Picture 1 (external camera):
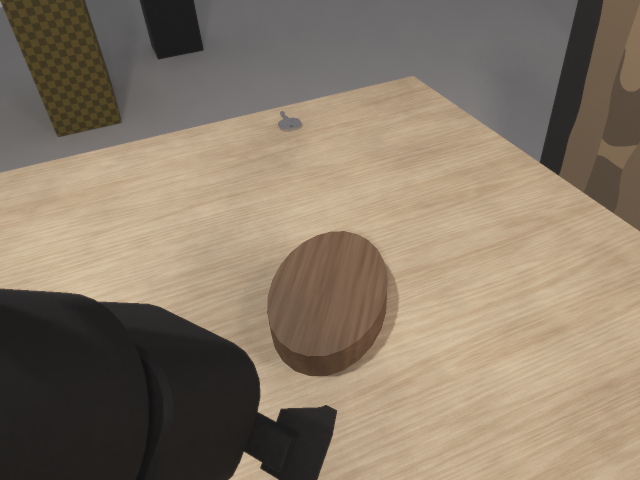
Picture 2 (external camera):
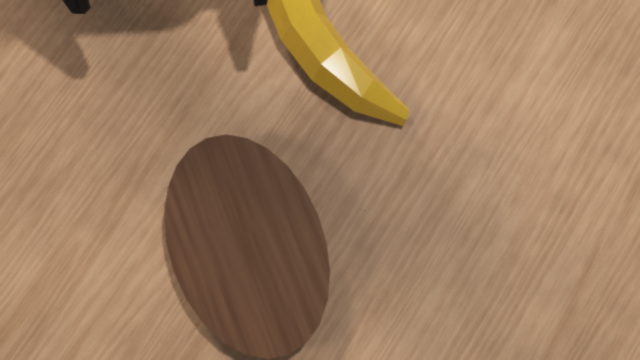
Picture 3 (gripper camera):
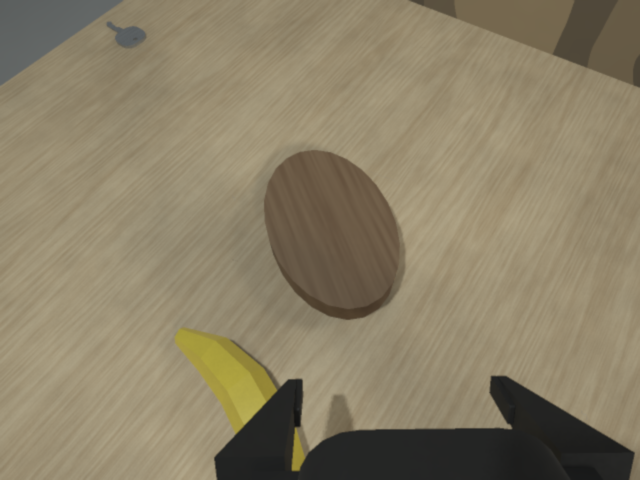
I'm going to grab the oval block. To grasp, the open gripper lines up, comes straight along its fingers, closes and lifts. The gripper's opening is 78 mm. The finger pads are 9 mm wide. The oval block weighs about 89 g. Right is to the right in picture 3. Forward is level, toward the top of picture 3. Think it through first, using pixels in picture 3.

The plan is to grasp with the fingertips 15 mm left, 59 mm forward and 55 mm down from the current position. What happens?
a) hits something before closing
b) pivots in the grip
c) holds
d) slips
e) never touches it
Open fingertips: (286, 300) and (417, 298)
Their height above the table: 11 mm
Way in: clear.
The fingers overlap it by 12 mm from their tips.
They meet a corner or a slope.
That's too steep for friction to hold.
Answer: d
